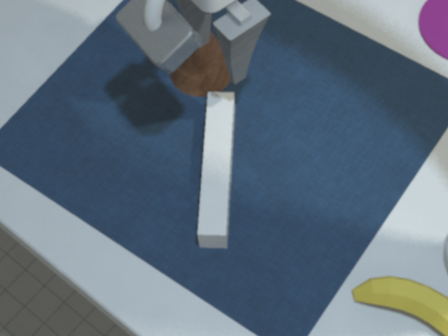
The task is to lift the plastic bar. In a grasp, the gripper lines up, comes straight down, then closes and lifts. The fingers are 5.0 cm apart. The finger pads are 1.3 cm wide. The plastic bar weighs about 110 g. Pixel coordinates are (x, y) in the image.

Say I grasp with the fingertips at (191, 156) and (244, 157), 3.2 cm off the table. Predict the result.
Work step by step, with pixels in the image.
Way in: clear.
Between the pads: nothing. They close 0.3 cm short of it.
Answer: The fingers miss it, and close on air.
